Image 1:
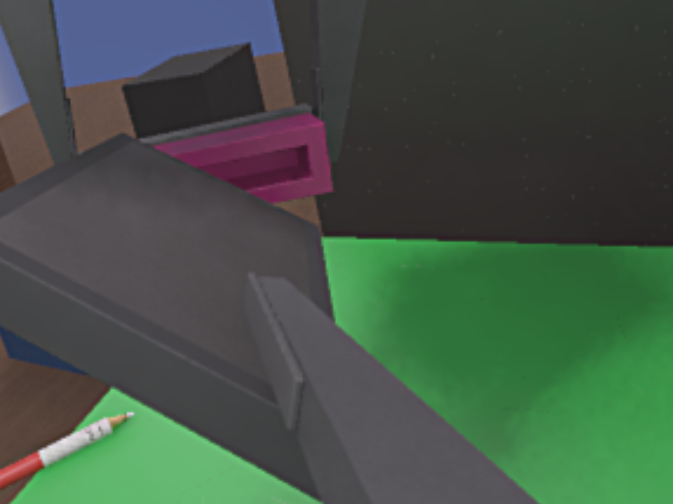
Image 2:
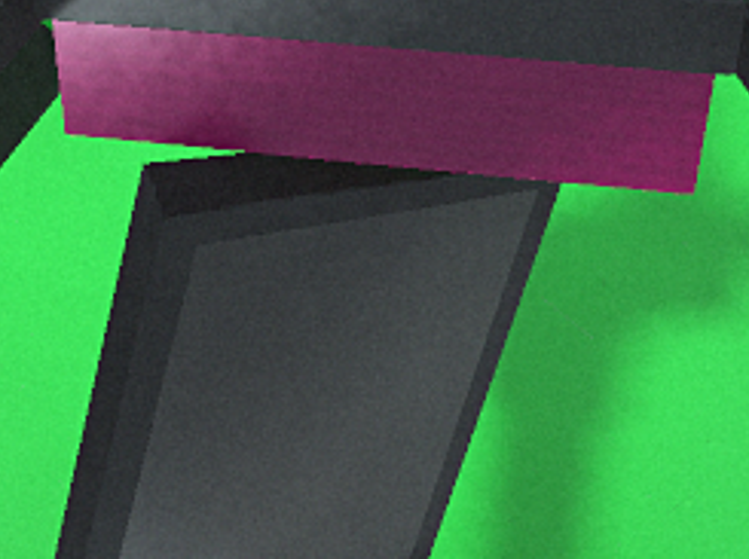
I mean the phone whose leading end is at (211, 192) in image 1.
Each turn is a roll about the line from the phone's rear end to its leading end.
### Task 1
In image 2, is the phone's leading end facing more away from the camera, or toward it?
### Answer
Toward

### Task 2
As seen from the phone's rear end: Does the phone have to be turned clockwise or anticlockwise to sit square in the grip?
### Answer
Anticlockwise
